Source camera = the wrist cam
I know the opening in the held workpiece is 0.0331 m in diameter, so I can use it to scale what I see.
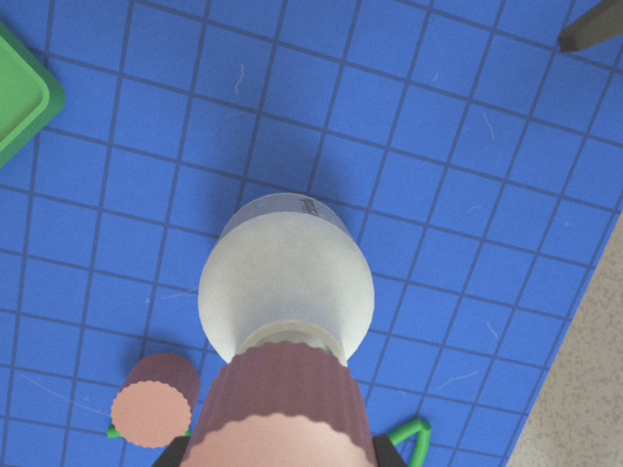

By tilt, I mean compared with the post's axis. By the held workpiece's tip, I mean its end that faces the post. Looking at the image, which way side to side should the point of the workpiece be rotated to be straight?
Left

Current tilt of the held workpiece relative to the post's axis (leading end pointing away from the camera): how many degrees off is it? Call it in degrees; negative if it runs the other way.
1

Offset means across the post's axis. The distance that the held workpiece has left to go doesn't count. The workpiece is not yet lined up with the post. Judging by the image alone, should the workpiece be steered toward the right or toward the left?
Toward the right

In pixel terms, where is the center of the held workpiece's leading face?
x=285, y=412

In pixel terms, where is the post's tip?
x=290, y=373

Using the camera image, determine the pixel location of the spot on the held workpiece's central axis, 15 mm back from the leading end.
x=281, y=460

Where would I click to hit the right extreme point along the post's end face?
x=345, y=370

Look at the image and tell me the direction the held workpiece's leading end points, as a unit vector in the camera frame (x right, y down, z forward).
[0.00, -0.25, 0.97]

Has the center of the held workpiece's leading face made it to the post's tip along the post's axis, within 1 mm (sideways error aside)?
No

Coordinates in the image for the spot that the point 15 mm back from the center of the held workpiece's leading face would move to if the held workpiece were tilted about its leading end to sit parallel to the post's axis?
x=286, y=461

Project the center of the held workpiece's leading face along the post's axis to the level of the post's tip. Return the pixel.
x=284, y=373

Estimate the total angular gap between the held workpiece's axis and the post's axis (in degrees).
4°
